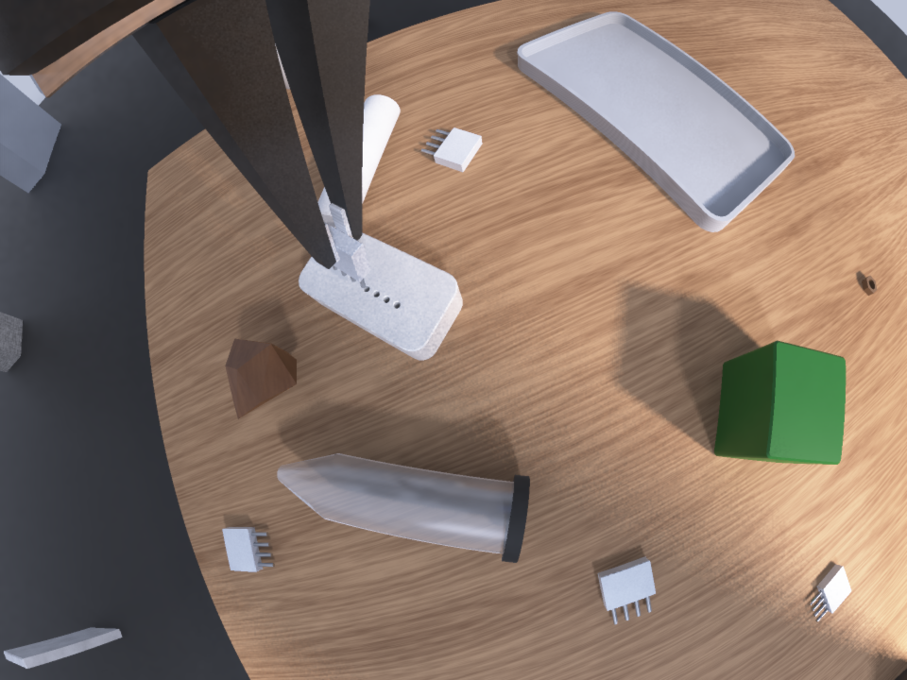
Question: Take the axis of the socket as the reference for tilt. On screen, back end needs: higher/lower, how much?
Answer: Lower, 11°
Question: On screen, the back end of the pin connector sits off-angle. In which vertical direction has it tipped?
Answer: Up
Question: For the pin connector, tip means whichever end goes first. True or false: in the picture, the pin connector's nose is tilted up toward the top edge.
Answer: False
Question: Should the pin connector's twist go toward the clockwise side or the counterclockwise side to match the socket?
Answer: counterclockwise
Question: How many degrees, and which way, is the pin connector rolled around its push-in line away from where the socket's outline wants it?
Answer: 4° clockwise.
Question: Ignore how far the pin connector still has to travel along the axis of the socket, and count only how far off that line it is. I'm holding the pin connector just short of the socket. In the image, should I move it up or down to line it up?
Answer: down
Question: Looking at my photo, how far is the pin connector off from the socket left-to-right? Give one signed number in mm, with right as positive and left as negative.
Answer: -11 mm
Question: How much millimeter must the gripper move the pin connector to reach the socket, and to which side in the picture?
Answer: 11 mm to the right
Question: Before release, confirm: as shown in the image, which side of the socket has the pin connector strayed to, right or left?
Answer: Left
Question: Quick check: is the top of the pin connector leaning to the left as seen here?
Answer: No.
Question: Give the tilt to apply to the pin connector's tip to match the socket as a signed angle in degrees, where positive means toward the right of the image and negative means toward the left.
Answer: +8°
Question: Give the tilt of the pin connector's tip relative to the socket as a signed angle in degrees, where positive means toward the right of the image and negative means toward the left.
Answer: -8°
